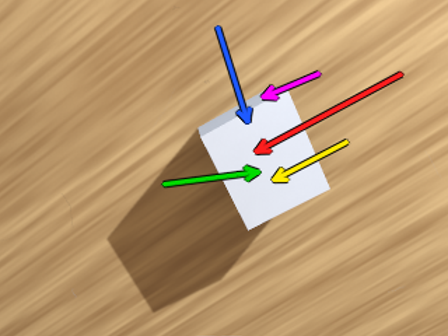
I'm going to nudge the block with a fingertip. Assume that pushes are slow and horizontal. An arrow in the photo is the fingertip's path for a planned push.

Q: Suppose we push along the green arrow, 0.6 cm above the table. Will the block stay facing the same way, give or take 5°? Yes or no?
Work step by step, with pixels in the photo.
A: The push goes from [164, 184] to [257, 172].
In the photo, it goes mostly right.
The center of mass is at [260, 156]. Projected to the push's height, it's at [256, 152].
The push's line passes below the center of mass.
Pushing right, below the center of mass, turns it counterclockwise.
Answer: No
